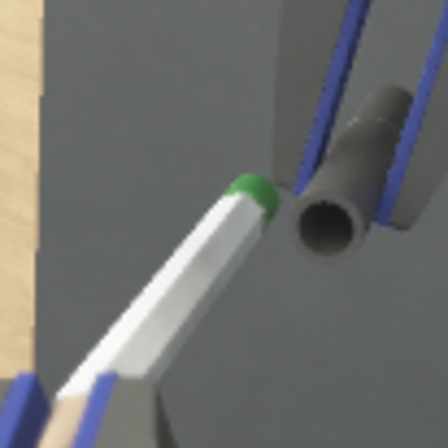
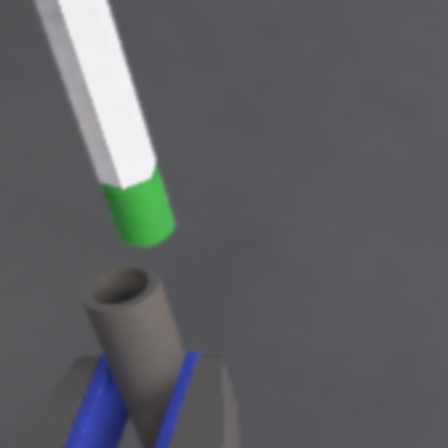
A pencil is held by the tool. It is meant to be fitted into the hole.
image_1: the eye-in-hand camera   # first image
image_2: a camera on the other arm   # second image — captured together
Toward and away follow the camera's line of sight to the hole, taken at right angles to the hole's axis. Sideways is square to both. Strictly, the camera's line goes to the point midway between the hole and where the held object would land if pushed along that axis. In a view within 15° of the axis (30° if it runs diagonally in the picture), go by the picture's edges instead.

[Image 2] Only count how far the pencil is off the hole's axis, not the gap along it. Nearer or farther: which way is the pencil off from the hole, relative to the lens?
Nearer
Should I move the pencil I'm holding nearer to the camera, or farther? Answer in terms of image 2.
I should move it farther.
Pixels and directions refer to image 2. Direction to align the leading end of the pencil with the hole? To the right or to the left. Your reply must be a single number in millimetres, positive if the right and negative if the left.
-6.6
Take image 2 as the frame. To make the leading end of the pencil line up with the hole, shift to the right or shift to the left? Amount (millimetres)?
Left, 6.6 mm
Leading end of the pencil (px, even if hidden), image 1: (255, 197)
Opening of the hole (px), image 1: (325, 228)
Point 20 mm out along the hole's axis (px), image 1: (301, 270)
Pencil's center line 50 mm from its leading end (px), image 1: (168, 311)
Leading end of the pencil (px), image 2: (148, 234)
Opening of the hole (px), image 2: (119, 285)
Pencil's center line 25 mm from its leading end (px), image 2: (93, 66)
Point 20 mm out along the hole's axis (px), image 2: (78, 174)
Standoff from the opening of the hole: 14.0 mm
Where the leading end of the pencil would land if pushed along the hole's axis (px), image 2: (173, 310)
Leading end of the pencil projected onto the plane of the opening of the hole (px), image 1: (275, 171)
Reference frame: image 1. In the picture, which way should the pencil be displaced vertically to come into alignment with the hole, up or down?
Down
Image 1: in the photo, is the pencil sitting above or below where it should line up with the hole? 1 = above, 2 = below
1
